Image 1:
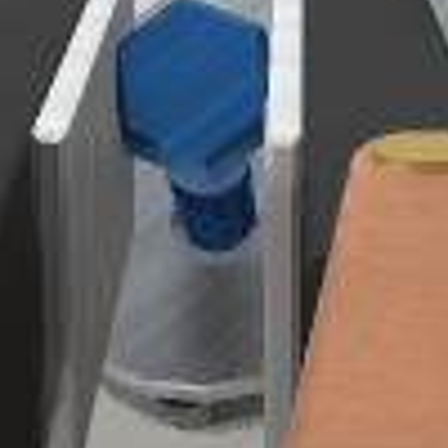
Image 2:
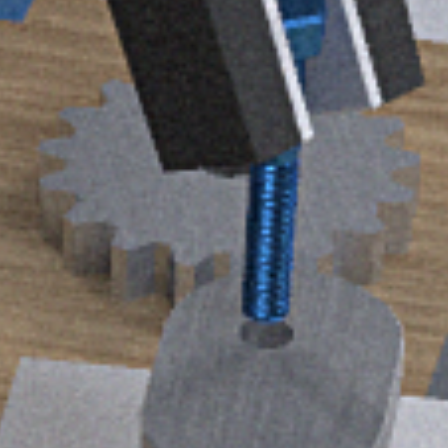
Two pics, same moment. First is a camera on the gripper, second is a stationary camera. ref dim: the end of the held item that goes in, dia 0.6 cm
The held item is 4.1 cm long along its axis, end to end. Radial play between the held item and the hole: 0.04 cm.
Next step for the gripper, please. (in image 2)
It's lined up and straight, so slide it straight in.
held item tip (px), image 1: (216, 215)
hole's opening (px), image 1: (215, 221)
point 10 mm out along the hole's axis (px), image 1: (211, 196)
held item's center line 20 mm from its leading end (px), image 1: (207, 158)
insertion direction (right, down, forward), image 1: [-0.07, 0.31, 0.95]
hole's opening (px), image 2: (266, 333)
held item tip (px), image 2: (265, 310)
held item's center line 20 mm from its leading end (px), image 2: (274, 165)
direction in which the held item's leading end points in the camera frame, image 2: [0.02, 0.70, 0.71]
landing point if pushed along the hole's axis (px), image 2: (263, 333)
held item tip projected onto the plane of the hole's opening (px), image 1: (218, 223)
